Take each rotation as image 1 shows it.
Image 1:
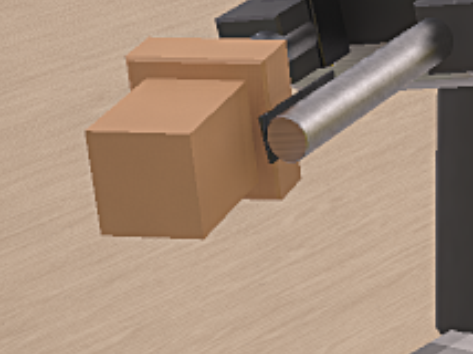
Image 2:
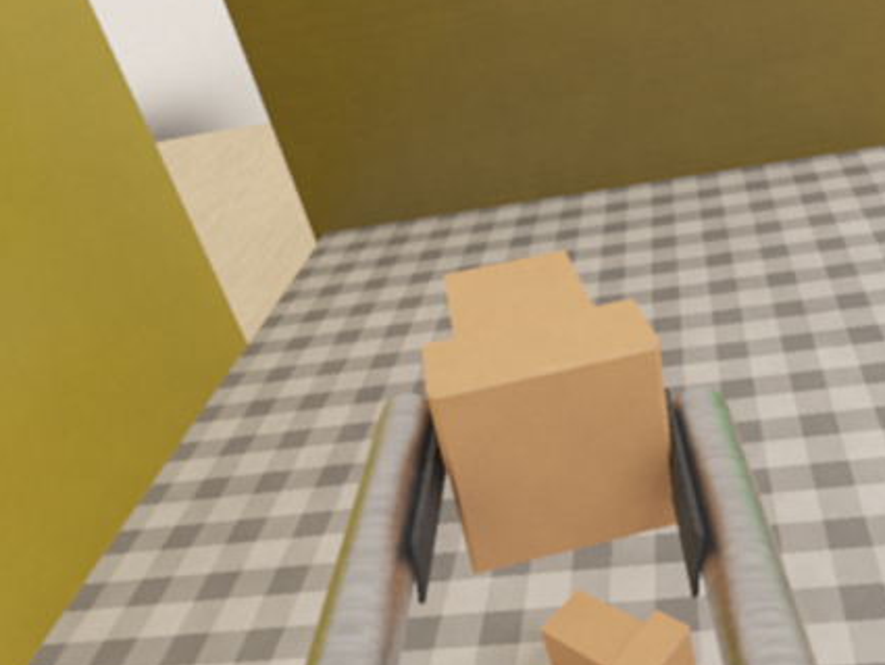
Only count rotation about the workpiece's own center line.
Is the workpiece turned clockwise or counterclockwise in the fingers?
Clockwise
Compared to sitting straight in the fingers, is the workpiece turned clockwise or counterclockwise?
Clockwise
